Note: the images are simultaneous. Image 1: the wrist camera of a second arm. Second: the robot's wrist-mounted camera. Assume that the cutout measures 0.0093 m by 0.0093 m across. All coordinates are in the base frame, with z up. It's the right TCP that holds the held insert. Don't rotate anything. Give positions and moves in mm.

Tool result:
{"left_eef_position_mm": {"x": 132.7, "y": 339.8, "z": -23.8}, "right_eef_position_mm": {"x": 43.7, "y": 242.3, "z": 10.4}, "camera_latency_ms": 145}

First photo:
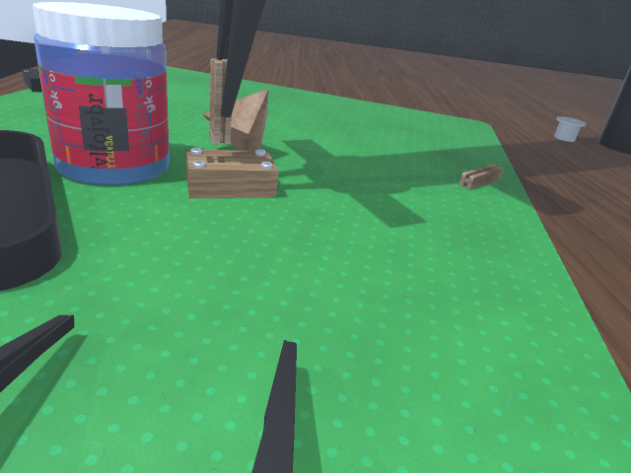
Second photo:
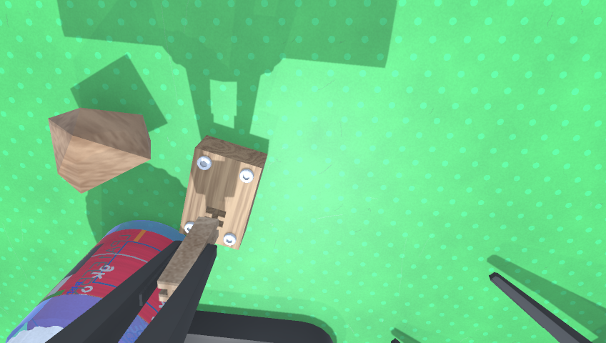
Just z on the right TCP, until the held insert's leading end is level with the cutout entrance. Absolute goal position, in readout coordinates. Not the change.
{"x": 43.7, "y": 242.3, "z": 0.6}
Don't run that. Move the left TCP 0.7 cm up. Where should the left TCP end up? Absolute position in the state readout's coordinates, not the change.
{"x": 132.7, "y": 339.8, "z": -16.8}
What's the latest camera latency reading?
145 ms
